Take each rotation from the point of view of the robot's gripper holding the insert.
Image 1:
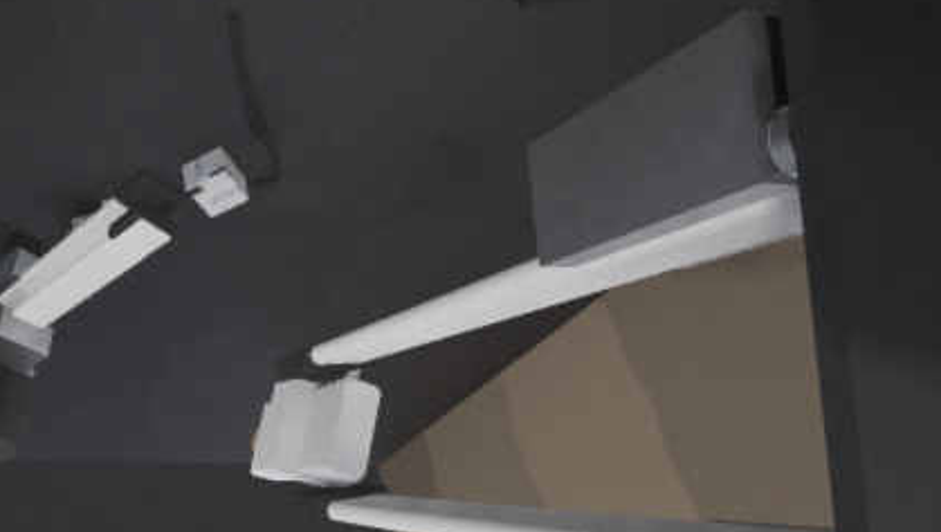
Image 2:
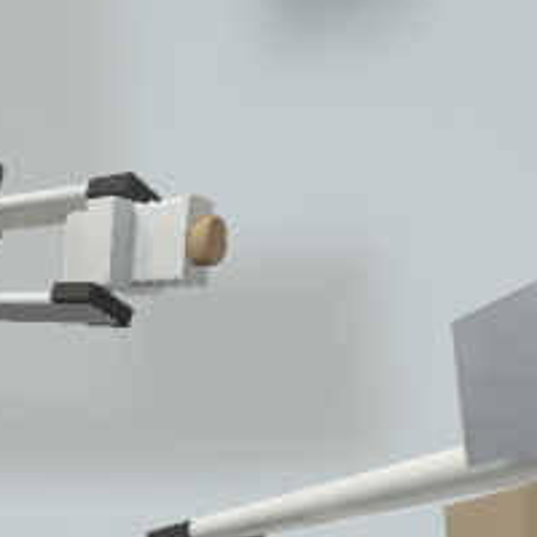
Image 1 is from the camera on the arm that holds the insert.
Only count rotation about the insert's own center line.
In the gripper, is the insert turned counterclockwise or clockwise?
clockwise
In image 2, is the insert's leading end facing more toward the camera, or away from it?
toward
